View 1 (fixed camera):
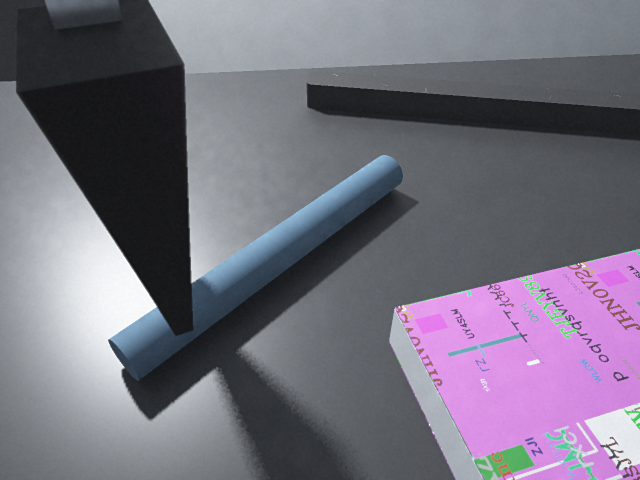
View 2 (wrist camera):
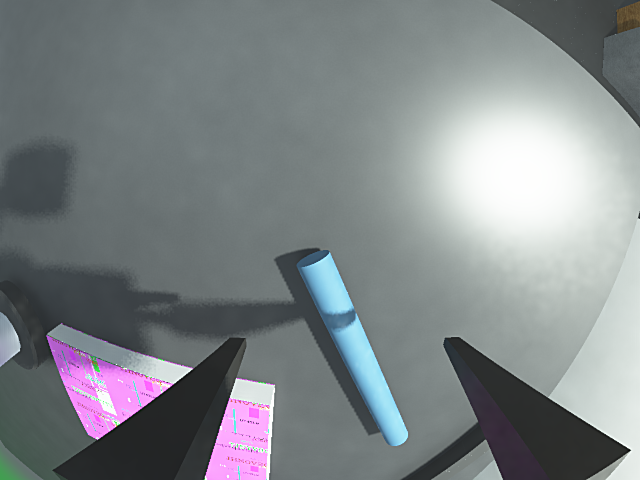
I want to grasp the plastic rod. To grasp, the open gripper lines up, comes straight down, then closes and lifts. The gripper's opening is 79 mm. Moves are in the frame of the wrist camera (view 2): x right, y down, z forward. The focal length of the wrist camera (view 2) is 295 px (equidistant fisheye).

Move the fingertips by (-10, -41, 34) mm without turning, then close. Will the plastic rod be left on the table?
Yes

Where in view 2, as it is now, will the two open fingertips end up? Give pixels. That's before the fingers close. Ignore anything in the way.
(241, 238) and (401, 240)

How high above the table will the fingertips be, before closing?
6 mm

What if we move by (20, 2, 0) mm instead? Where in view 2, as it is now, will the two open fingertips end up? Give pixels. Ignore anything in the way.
(296, 348) and (483, 340)

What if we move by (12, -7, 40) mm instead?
(286, 304) and (435, 303)
